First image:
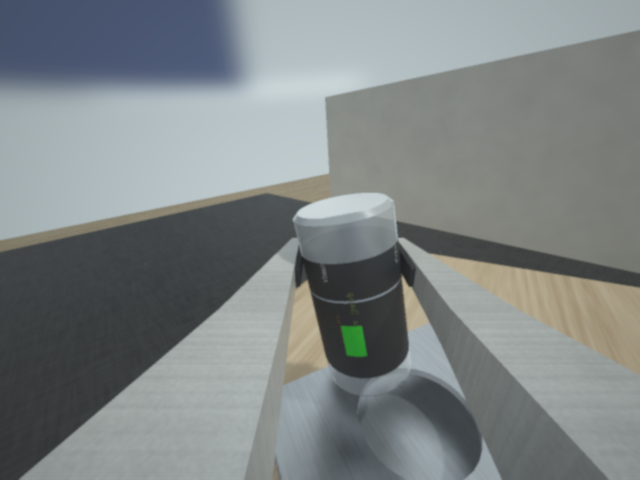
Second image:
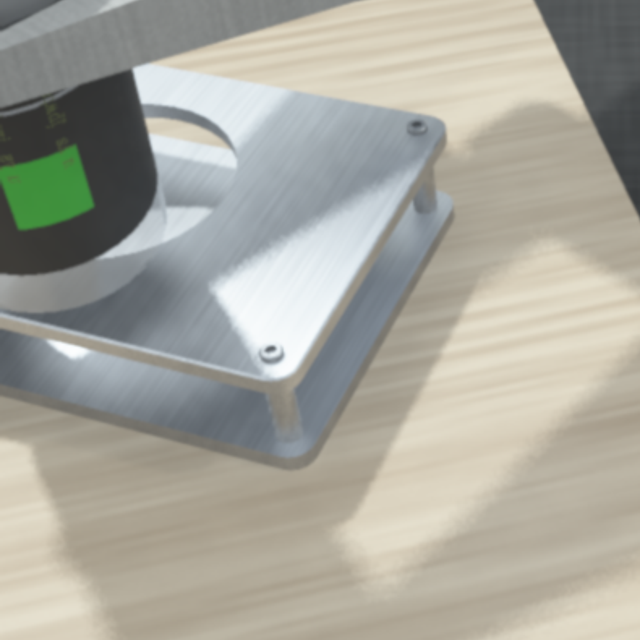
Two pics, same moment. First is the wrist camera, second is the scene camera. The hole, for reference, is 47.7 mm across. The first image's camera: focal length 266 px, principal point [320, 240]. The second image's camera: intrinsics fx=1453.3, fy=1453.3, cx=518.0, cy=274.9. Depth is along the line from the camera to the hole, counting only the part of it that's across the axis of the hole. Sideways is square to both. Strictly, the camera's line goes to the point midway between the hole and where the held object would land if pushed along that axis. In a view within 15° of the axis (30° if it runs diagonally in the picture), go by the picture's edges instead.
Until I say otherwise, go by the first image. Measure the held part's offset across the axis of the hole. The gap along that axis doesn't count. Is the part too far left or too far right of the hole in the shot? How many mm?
Left, 20.9 mm
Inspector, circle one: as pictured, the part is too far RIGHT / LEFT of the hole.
Left
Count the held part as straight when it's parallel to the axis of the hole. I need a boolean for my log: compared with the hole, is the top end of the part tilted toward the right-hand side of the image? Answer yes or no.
no
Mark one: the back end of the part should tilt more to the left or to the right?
right
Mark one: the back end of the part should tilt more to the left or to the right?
right
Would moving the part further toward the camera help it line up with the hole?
Yes
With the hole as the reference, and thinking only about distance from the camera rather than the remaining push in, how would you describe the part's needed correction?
Closer to the camera
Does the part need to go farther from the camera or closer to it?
Closer to the camera, by 15.5 mm.
